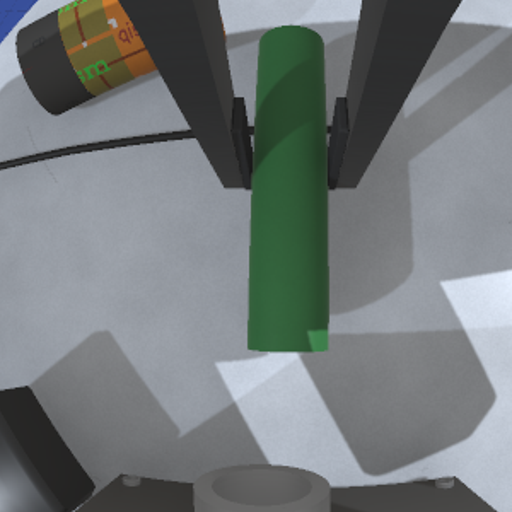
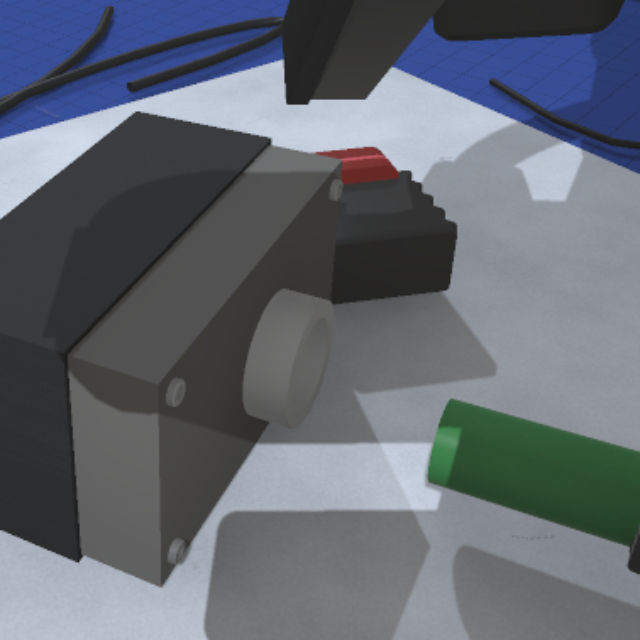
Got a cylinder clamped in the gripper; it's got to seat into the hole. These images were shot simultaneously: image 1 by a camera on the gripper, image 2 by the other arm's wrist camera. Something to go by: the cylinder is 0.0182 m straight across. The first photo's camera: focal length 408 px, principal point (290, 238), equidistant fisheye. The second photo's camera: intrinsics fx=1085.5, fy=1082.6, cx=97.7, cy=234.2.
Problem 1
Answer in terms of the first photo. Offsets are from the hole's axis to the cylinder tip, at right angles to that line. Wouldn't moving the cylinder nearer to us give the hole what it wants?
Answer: Yes
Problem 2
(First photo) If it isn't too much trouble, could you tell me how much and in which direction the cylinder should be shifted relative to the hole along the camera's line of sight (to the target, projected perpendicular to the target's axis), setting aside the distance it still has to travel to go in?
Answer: 5.1 mm toward the camera
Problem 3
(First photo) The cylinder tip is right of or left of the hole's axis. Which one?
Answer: Right
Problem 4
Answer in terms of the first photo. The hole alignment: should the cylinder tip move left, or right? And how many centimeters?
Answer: Left, 0.57 cm
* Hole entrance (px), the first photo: (261, 485)
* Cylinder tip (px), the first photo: (288, 349)
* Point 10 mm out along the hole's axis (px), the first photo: (261, 444)
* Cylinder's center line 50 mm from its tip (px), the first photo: (290, 140)
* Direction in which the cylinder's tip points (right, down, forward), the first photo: [-0.01, 0.98, -0.20]
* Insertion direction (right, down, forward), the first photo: [-0.01, 0.98, -0.21]
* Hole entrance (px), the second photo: (311, 364)
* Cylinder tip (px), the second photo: (440, 440)
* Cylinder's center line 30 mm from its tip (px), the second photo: (595, 487)
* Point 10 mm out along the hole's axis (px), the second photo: (355, 377)
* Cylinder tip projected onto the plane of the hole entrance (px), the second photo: (301, 397)
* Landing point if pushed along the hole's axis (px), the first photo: (287, 477)
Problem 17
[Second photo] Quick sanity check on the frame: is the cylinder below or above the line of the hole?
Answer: Below
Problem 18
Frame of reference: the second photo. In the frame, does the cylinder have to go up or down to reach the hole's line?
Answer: It has to go up in the frame.
